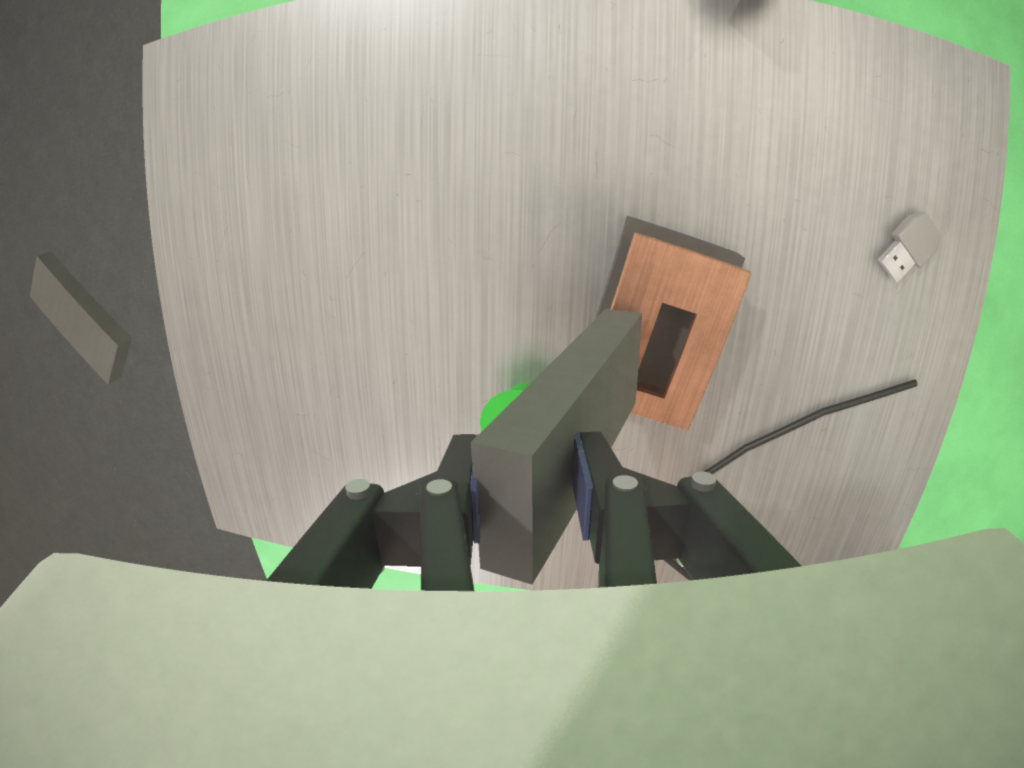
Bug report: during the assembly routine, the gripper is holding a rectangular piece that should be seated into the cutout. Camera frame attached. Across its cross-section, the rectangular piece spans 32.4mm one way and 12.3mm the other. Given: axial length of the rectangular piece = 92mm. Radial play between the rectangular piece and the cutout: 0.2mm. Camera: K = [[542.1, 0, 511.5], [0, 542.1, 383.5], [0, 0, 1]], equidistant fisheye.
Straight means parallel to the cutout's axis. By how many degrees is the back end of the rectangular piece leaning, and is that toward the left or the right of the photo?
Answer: 15°, toward the left.

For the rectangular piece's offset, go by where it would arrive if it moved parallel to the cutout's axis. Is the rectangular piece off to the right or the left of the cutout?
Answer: It's off to the left.

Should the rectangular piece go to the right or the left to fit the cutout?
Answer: It should go to the right.

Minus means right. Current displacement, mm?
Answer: 15 mm

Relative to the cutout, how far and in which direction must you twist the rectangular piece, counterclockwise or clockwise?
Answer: Twist it 15° clockwise.

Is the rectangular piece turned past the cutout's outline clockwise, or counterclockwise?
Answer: counterclockwise

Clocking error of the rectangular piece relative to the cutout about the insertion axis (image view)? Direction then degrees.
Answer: CCW 15 deg
